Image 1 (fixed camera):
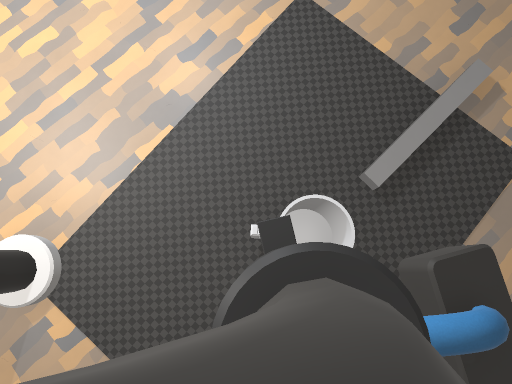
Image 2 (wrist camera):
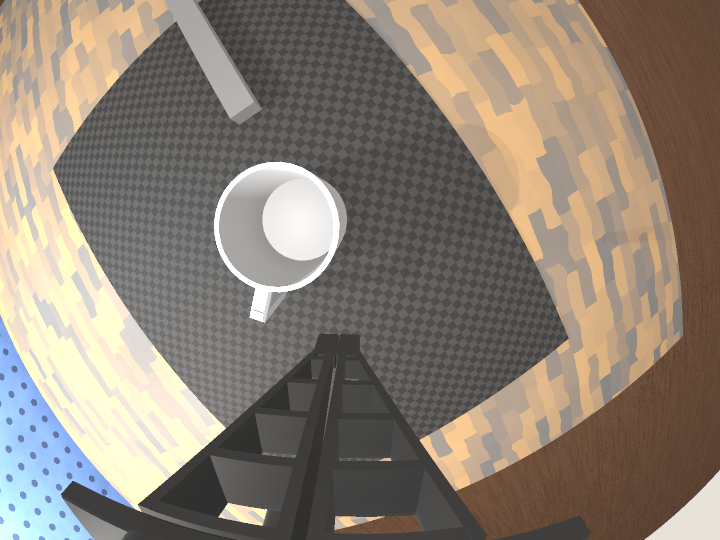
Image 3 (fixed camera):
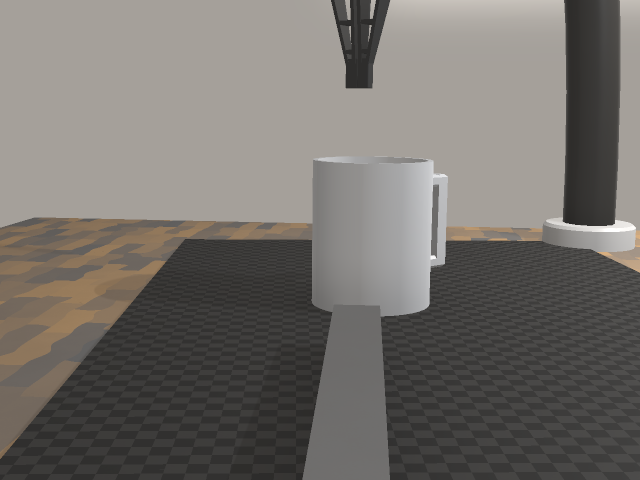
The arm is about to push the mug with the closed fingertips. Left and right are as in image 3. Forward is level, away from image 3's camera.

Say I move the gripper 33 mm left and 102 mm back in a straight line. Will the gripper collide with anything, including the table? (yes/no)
no
